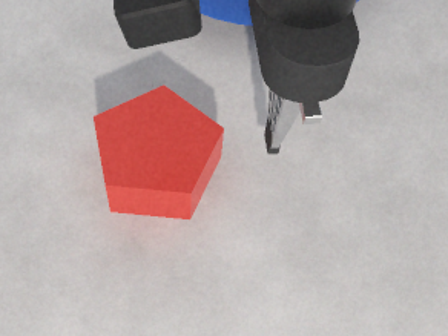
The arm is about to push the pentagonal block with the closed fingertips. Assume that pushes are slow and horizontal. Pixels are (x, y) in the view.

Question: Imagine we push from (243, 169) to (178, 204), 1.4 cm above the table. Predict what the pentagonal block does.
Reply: It slides, and turns clockwise by about 20° (seen from above).
